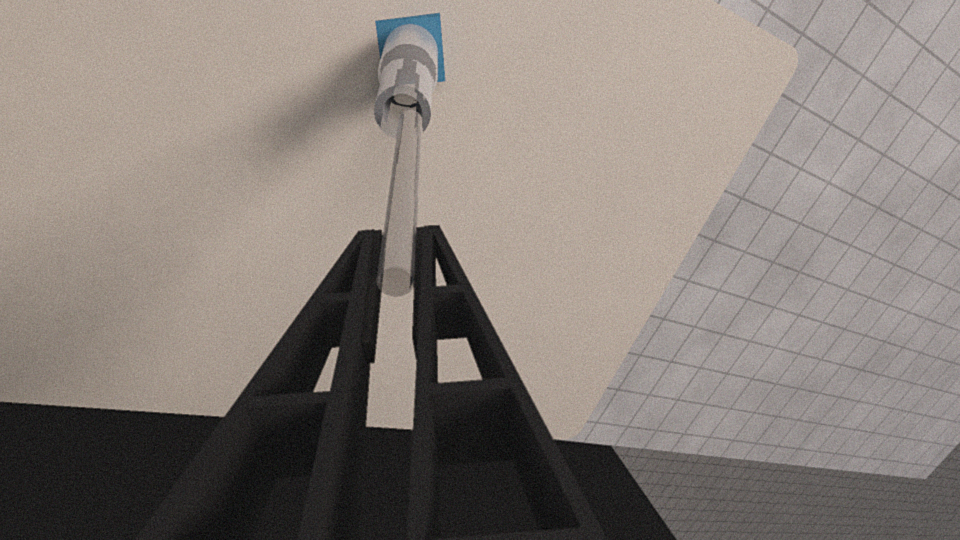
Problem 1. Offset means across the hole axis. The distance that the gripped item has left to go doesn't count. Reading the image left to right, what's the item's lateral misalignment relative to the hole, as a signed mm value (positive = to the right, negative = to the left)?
+2.7 mm
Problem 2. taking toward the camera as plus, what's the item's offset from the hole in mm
+1.8 mm
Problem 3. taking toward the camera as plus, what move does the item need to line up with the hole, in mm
-1.8 mm
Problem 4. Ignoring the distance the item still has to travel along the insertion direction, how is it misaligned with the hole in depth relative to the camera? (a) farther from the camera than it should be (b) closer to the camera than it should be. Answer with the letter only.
b
